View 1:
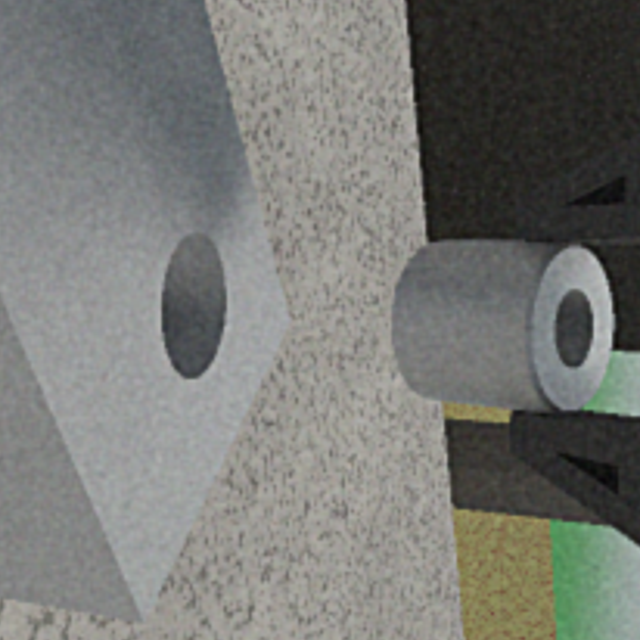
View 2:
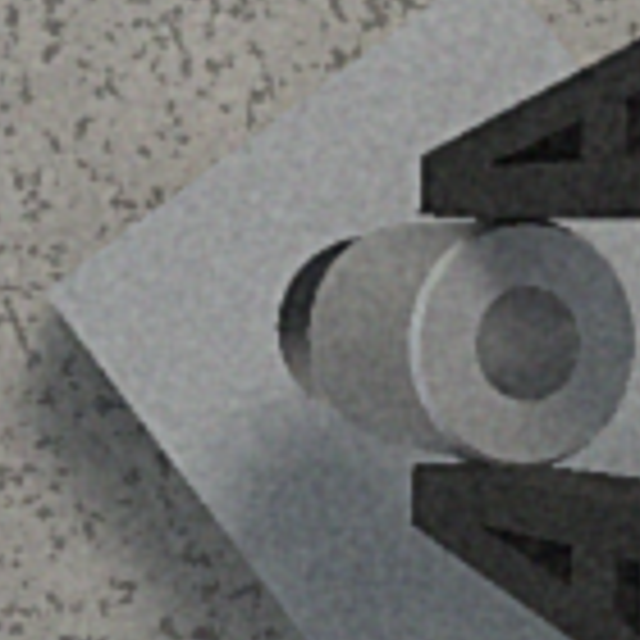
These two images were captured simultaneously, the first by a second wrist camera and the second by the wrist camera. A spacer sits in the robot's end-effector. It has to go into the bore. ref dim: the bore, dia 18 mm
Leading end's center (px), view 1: (438, 320)
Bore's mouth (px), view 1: (195, 305)
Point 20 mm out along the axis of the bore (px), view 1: (352, 312)
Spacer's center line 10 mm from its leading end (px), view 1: (518, 325)
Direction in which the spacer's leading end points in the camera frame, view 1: [-0.70, -0.01, 0.71]
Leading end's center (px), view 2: (413, 333)
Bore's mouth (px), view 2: (372, 328)
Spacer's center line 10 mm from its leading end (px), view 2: (480, 339)
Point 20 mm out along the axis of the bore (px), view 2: (403, 335)
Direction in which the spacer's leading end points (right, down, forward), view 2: [-0.24, 0.00, 0.97]
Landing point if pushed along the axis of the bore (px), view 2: (365, 323)
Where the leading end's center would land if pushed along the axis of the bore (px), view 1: (197, 309)
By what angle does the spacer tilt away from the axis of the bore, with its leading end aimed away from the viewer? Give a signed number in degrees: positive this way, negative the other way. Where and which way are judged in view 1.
20
